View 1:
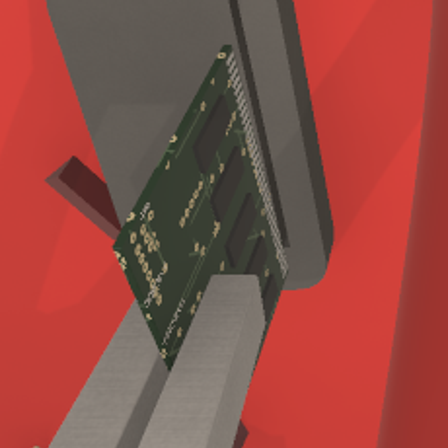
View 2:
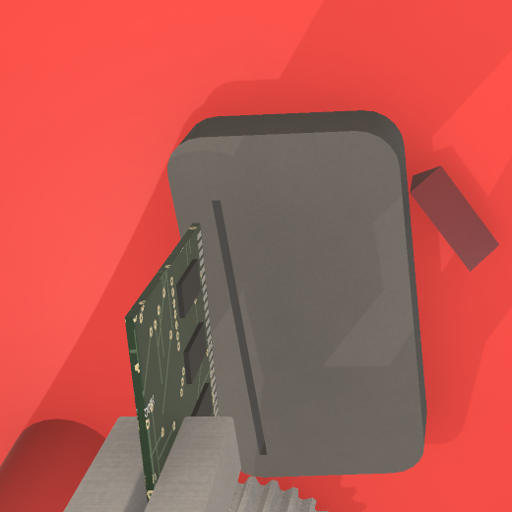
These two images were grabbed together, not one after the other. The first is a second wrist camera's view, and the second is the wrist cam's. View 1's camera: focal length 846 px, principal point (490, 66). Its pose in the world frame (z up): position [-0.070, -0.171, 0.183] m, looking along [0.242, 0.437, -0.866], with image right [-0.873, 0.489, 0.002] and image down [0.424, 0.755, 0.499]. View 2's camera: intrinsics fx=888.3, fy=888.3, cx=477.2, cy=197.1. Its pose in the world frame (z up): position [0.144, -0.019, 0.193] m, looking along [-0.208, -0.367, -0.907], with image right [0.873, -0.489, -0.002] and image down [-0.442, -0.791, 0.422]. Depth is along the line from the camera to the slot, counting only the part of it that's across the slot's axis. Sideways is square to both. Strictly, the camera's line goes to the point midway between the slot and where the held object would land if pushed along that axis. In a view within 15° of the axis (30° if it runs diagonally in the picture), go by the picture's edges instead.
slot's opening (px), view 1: (261, 134)
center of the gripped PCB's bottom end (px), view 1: (260, 169)
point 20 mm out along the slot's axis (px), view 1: (240, 185)
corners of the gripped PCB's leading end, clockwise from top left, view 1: (225, 49), (233, 49), (288, 265), (281, 265)
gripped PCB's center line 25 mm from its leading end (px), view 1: (223, 258)
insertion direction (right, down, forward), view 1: [0.00, -0.50, 0.87]
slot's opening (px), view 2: (241, 336)
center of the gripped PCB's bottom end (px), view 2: (211, 375)
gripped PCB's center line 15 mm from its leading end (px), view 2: (197, 408)
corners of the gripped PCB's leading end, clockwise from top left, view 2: (193, 229), (201, 229), (227, 508), (220, 509)
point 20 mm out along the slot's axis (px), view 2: (219, 387)
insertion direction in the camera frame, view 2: [0.00, -0.42, 0.91]
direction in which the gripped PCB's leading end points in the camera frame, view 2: [-0.09, -0.27, 0.96]
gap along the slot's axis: 15 mm
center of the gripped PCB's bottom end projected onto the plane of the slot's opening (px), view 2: (228, 338)
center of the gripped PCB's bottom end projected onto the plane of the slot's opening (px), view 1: (274, 132)

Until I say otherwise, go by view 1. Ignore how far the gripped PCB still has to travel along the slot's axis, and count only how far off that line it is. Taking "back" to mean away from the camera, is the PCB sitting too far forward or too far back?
too far forward

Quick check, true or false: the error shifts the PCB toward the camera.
True

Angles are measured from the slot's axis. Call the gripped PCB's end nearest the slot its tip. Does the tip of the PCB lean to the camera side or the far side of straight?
It leans to the camera side, by 11°.

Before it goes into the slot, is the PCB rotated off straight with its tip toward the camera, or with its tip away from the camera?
It's rotated with its tip toward the camera.

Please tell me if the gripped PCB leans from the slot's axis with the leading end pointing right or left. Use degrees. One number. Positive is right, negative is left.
1

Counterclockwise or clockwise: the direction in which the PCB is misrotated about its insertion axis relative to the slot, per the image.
clockwise

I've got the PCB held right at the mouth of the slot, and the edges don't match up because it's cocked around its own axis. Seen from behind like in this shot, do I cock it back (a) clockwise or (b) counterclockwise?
b

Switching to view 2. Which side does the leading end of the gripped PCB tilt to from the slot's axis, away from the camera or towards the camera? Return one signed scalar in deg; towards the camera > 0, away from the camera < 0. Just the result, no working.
-11

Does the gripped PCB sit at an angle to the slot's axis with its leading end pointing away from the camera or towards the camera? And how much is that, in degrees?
away, 11°
